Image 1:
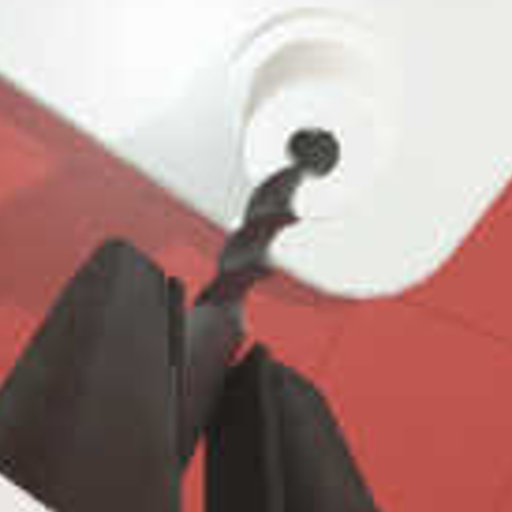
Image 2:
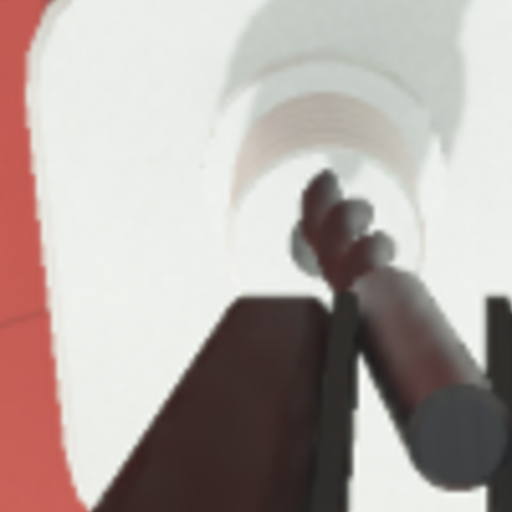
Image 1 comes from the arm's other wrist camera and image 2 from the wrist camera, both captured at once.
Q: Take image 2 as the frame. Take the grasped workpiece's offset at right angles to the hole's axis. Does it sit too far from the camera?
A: No.

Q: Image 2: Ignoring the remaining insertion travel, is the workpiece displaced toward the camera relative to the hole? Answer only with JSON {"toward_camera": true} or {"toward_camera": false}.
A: {"toward_camera": true}

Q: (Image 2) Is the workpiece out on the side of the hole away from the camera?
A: No

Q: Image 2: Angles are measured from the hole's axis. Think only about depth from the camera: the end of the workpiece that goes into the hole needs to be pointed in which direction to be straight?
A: Toward the camera

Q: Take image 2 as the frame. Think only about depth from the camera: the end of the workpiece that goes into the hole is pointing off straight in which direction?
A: Away from the camera

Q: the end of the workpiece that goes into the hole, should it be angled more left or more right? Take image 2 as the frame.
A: right

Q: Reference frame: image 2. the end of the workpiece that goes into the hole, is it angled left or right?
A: left
